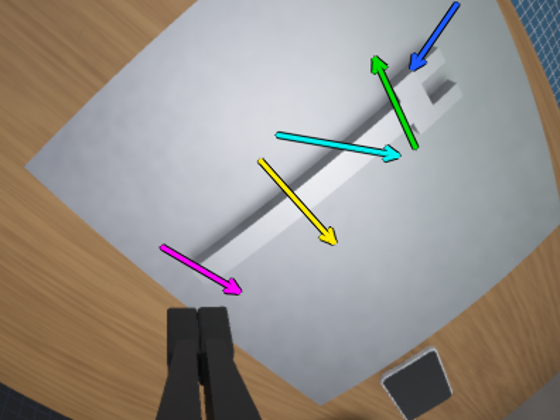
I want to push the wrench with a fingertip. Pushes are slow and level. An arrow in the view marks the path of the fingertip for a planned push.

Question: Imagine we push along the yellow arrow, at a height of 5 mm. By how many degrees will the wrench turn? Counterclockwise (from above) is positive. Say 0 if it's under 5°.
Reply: 35
